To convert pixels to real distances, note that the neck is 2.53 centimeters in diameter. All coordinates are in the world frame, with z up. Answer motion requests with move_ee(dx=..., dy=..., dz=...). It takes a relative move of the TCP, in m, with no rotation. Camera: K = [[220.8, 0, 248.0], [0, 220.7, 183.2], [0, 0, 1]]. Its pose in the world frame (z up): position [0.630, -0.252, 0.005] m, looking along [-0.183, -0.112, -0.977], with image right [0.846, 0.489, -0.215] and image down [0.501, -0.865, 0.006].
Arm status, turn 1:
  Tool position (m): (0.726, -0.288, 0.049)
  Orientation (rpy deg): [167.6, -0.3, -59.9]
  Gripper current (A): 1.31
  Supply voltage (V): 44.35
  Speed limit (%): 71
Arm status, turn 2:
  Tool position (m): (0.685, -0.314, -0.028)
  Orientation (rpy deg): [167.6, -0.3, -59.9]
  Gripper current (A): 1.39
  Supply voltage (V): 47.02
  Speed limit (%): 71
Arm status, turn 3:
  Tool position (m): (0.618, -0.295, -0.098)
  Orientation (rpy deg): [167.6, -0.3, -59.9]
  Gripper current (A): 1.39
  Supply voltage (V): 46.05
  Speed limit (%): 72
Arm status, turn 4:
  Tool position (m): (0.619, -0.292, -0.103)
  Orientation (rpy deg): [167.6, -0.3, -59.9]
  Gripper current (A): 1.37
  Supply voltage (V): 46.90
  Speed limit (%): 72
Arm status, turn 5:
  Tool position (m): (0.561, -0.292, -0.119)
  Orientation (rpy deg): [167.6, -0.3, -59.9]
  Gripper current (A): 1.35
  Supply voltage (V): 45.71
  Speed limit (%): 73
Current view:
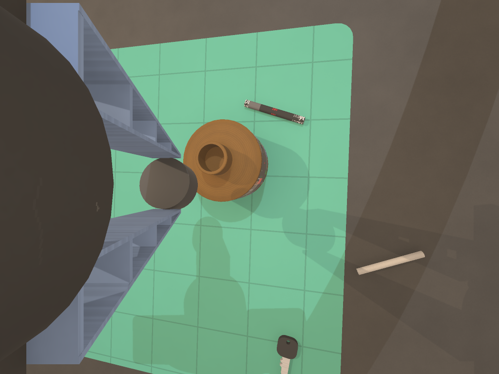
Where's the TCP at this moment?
(0.561, -0.292, -0.119)

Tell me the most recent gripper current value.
1.35 A

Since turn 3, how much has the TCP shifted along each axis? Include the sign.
(-0.057, 0.003, -0.021)

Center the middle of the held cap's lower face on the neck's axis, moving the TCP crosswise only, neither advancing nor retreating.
move_ee(dx=0.004, dy=0.027, dz=0.000)
